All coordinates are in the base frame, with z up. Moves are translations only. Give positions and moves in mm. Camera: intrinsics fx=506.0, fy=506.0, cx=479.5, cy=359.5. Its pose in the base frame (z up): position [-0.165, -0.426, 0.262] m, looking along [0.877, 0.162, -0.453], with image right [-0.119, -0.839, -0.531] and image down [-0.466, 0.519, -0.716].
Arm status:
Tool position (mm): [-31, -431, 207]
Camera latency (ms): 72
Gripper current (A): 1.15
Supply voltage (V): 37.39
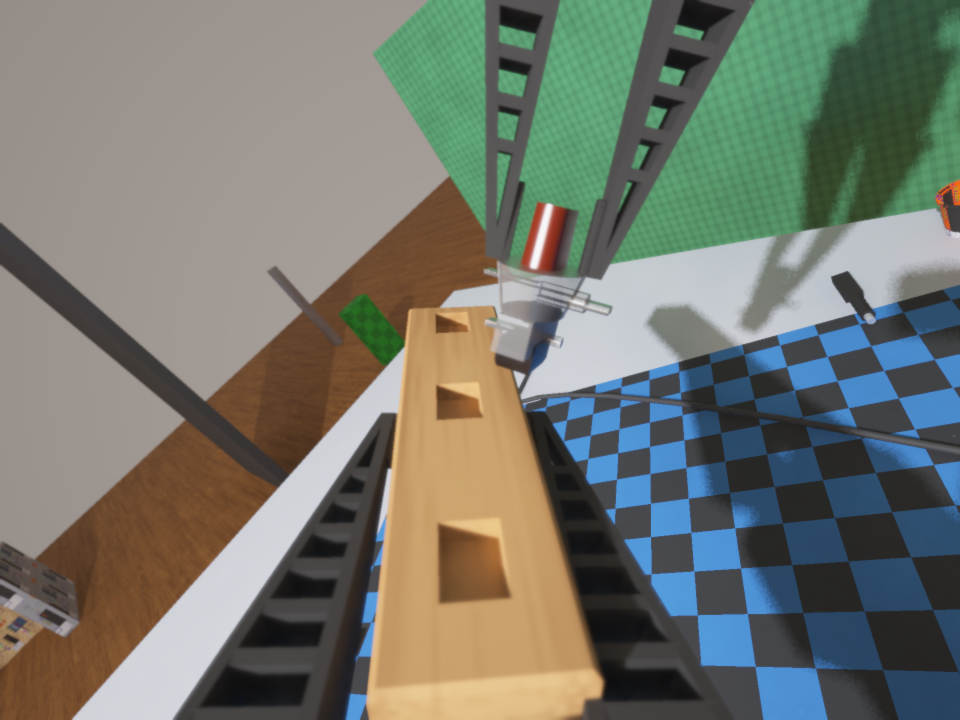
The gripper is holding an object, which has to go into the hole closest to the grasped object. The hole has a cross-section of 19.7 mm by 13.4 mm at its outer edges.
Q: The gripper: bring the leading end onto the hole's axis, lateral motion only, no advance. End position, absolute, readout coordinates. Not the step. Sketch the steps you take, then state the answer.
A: Now at [-31, -431, 207]
Move by [-3, 16, 10]
x: -31 - 3 = -34
y: -431 + 16 = -415
z: 207 + 10 = 217
Answer: [-34, -415, 217]
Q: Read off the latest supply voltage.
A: 37.39 V
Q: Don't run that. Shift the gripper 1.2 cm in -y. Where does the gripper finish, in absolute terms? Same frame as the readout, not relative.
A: [-31, -443, 207]
